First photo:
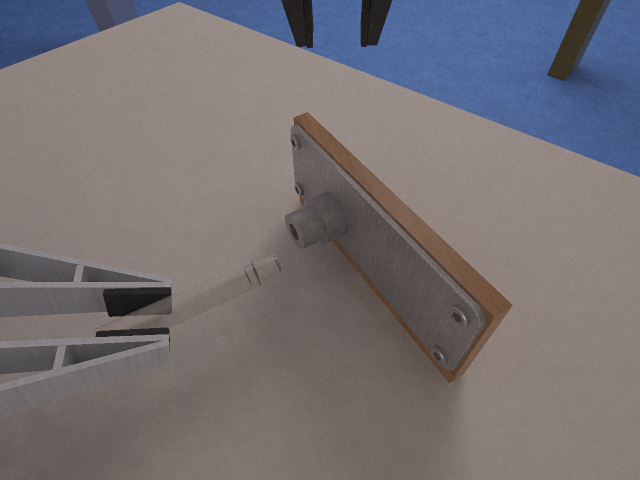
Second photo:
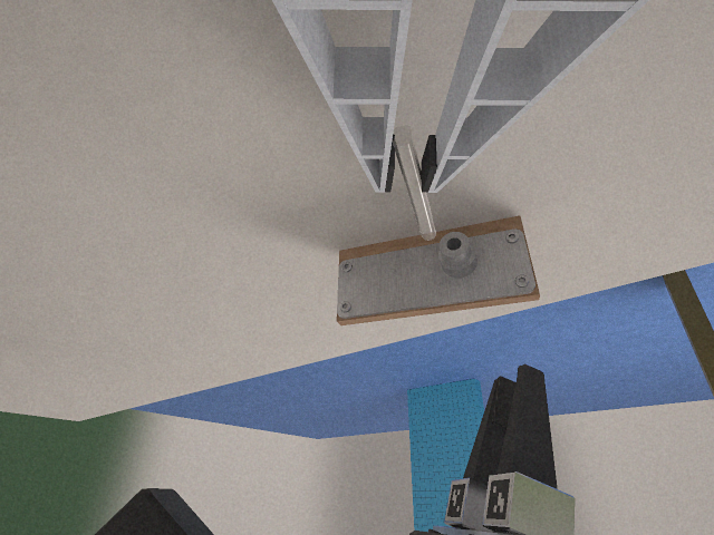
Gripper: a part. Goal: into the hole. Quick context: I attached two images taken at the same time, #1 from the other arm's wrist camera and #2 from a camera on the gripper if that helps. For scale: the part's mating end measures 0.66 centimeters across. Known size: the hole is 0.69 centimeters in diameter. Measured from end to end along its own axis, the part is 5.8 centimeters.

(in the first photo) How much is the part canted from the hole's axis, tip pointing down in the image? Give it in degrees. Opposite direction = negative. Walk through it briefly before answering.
Tip at [277, 263]
30 mm back along its center line: [192, 301]
If it were straight, that would be at [193, 303]
The difference has a component of 2.2 px up in the image
At about 3.13 px/mm, that's 2.2 / 3.13 = 0.7 mm
Its back end leans asin(0.7 / 30) = 1° that way, so its tip points down in the image
So: 1

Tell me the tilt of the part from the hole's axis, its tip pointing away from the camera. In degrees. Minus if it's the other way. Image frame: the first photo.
-3

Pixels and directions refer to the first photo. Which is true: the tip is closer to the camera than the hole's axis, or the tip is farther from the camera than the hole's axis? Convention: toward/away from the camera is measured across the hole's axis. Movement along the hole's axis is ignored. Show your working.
The first photo: tip at [277, 263], hole at [294, 232]
The second photo: tip at [428, 234], hole at [453, 244]
Let g be the gap along the axis, d the offset away from the first photo's camera, and s the offset downward in the first photo
s ≈ 7.5 mm
In the first photo it looks 9.6 mm out along the axis: 0.96 g + 0.28 d - 0.01 s = 9.6
In the second photo it looks -9.5 mm across the axis (right is positive): 0.69 d - 0.73 s = -9.5
Solving: g = 11.8 mm, d = -5.8 mm
So: Closer
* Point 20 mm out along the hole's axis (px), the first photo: [243, 255]
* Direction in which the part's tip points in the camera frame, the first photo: [0.88, -0.39, 0.28]
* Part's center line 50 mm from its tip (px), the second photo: [406, 153]
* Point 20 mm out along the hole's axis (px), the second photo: [447, 219]
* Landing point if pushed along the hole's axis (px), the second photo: [433, 248]
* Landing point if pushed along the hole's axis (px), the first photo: [307, 248]

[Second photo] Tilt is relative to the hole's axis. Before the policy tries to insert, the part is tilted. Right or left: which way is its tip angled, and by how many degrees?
Left, 3 degrees
